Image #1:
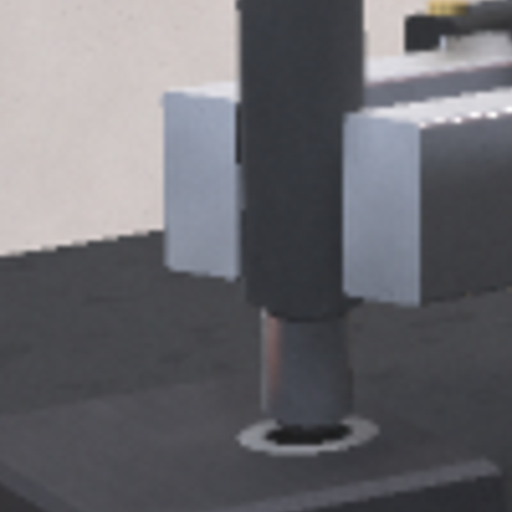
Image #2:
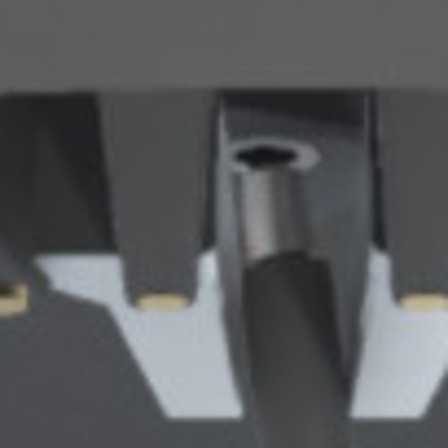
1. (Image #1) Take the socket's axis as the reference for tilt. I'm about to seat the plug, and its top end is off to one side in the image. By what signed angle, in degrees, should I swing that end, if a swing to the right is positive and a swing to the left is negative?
-3°

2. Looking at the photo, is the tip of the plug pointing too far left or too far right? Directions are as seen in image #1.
It's pointing too far left.

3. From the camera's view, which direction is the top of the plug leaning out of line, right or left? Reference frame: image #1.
Right

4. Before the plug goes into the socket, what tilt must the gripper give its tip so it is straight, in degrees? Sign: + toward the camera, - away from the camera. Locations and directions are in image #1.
+8°
